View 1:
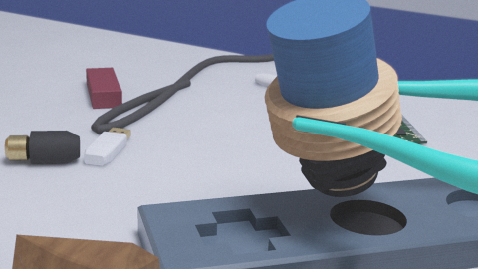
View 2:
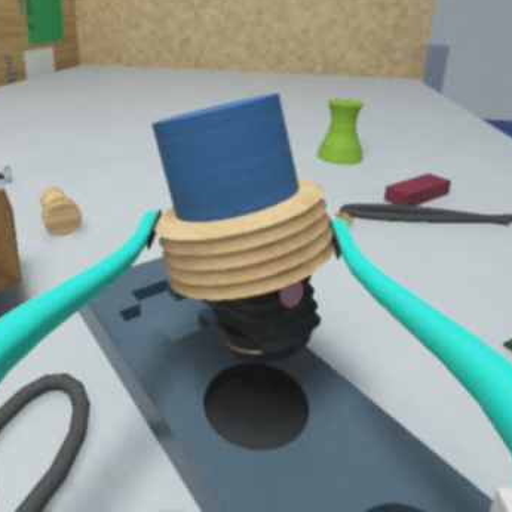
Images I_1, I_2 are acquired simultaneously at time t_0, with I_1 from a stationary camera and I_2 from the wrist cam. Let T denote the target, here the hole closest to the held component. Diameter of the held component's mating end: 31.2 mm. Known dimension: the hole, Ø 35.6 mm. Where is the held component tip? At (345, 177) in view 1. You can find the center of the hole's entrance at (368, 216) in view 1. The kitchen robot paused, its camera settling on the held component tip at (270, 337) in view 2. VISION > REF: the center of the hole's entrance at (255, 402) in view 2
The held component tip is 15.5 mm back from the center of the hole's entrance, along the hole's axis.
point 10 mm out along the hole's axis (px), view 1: (370, 197)
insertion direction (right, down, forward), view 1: [-0.04, 0.93, 0.37]
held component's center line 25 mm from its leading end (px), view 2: (254, 272)
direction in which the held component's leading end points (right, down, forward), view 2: [0.23, 0.96, 0.14]
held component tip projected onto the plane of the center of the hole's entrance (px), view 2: (267, 372)
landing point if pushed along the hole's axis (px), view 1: (342, 206)

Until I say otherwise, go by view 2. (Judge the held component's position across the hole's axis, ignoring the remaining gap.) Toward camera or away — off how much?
13.8 mm away from the camera.

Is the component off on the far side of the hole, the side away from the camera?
Yes

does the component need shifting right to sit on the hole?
no

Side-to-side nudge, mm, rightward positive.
-3.5 mm

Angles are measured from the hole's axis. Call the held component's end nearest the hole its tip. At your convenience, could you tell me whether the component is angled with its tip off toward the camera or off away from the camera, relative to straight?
Toward

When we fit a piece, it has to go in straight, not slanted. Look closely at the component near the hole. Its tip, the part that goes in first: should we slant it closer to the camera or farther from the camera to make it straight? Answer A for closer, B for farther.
B

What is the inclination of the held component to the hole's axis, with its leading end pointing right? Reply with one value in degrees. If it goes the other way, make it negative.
16

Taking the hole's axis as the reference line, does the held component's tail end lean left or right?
left

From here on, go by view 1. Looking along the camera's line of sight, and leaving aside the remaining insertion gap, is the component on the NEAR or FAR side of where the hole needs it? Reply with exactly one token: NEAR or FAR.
FAR

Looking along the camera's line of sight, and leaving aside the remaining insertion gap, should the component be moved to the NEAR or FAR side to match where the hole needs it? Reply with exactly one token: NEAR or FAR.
NEAR
